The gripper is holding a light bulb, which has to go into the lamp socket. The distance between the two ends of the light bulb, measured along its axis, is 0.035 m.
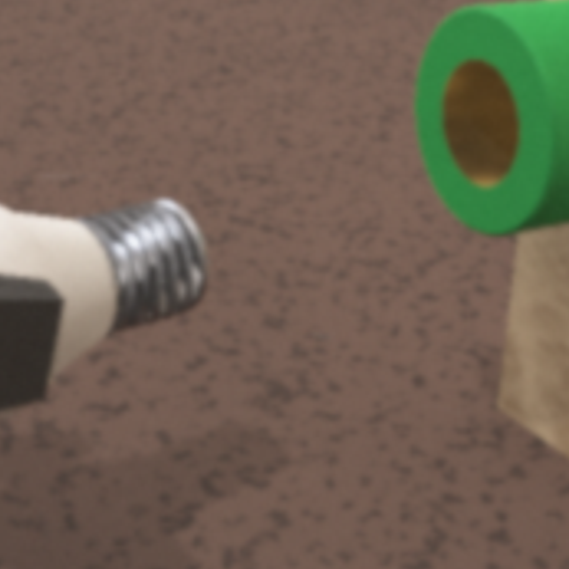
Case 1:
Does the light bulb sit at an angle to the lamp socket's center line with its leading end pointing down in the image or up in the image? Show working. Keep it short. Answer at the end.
Leading end at [173, 255]
10 mm back along its center line: [93, 277]
If it were straight, that would be at [82, 270]
The difference has a component of 7.8 px down in the image
At about 10.33 px/mm, that's 7.8 / 10.33 = 0.8 mm
Its back end leans asin(0.8 / 10) = 5° that way, so its leading end points up in the image
Final answer: Up

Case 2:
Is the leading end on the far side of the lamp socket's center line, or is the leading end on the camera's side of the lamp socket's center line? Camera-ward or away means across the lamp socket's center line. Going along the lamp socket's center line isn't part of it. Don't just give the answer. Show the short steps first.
Leading end at [173, 255], lamp socket at [479, 122]
Gap along the axis ≈ 30.4 mm
Pushed straight in, it lands at [421, 212]
Its miss has a component of 71.5 px away from the camera
Scale that way ≈ 5.39 px/mm
Offset = 71.5 / 5.39 = 13.3 mm
Final answer: Far side

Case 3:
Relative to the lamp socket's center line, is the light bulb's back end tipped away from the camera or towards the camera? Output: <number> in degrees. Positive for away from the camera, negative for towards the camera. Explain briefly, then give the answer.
If it were straight, the light bulb would be seen about 66° from end-on
It's seen about 53° from end-on
Its back end leans 66 - 53 = 13° towards the camera, so its leading end points away from the camera
Final answer: -13

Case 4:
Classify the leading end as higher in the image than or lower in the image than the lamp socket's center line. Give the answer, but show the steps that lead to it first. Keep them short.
Leading end at [173, 255], lamp socket at [479, 122]
Gap along the axis ≈ 30.4 mm
Pushed straight in, it lands at [421, 212]
Its miss has a component of 80.0 px down in the image
Scale that way ≈ 9.32 px/mm
Offset = 80.0 / 9.32 = 8.6 mm
Final answer: Lower
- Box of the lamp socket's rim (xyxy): [441, 59, 519, 185]
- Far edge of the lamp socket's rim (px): [443, 129]
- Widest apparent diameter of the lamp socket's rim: 128 px
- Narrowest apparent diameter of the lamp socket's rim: 76 px
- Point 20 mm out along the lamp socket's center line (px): [314, 145]
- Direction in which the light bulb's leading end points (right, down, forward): [0.65, -0.14, 0.75]
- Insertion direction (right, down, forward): [0.81, -0.10, 0.58]
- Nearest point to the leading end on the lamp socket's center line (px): [217, 158]
